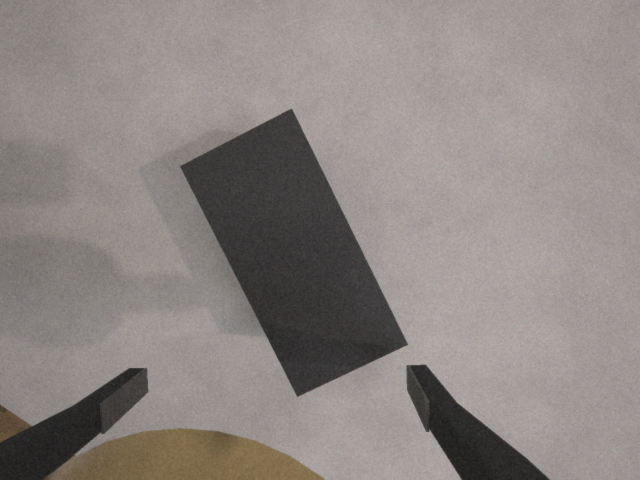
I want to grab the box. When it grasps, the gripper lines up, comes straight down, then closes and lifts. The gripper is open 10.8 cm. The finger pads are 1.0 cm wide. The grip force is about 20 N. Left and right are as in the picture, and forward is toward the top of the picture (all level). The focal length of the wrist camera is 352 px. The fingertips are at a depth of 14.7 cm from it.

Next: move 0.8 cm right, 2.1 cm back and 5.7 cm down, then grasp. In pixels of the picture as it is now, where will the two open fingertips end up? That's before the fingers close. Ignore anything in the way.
(213, 371) and (399, 369)

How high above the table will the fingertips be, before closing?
3.7 cm

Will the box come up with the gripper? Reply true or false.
false

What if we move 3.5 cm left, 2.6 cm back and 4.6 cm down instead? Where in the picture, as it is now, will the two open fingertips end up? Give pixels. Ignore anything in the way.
(129, 387) and (323, 385)

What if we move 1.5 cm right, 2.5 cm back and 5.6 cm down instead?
(224, 378) and (411, 376)

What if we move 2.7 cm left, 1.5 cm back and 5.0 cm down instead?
(148, 364) and (338, 362)

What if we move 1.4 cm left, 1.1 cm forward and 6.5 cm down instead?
(180, 312) and (359, 309)

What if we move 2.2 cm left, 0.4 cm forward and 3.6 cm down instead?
(143, 341) and (349, 338)

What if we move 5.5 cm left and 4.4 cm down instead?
(89, 342) and (285, 340)

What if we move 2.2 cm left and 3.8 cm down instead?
(142, 347) and (347, 344)
